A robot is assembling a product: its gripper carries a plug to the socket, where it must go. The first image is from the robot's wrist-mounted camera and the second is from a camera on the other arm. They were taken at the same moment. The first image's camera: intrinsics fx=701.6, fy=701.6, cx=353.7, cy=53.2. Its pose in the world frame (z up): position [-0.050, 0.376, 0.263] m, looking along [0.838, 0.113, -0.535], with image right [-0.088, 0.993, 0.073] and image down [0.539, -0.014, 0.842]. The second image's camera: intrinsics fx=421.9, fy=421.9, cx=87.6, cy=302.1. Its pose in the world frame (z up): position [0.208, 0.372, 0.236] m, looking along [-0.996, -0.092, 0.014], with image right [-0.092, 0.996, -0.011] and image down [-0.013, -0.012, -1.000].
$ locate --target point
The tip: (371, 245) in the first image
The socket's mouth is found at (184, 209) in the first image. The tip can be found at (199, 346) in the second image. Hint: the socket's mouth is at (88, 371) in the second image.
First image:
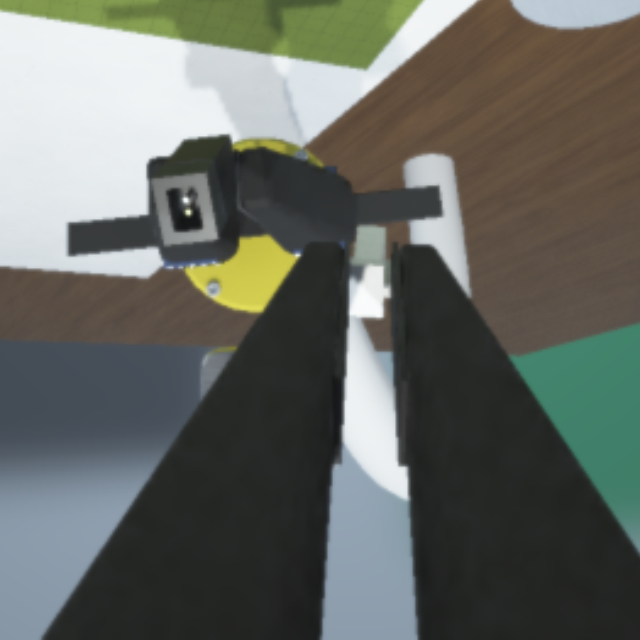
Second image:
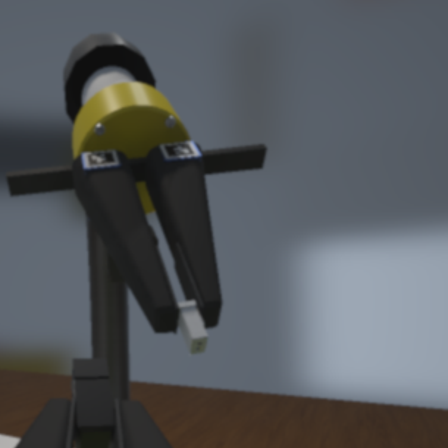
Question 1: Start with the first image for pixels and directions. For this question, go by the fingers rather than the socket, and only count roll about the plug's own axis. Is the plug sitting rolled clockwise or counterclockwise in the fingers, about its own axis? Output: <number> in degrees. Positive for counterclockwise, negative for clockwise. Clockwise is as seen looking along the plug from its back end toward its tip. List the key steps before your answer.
Across its tip, its midline runs from (358, 244) to (385, 245)
Square in the fingers, that would run from (358, 244) to (385, 245)
So it's rolled about 0°
=> 0
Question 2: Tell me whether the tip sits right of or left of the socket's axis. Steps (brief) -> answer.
Tip at (371, 245), socket at (184, 209)
Gap along the axis ≈ 0.5 mm
Pushed straight in, it lands at (371, 243)
Its miss has a component of 189.0 px right
Scale that way ≈ 5.43 px/mm
Offset = 189.0 / 5.43 = 34.8 mm
=> right
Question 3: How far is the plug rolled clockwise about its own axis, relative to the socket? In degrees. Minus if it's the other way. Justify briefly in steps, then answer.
Across its tip, its midline runs from (358, 244) to (385, 245)
Matched to the socket, that would run from (358, 246) to (385, 244)
So it's rolled about 8° clockwise
=> +8
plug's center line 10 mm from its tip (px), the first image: (368, 275)
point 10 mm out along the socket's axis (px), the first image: (169, 234)
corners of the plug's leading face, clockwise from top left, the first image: (358, 224), (385, 226), (384, 265), (357, 263)
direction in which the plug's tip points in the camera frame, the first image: [0.08, -0.25, 0.96]
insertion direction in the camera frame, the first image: [0.02, -0.20, 0.98]
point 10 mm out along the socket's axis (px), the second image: (86, 347)
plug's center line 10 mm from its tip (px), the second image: (188, 321)
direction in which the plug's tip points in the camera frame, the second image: [0.14, 0.71, -0.69]
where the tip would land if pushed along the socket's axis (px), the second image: (199, 347)
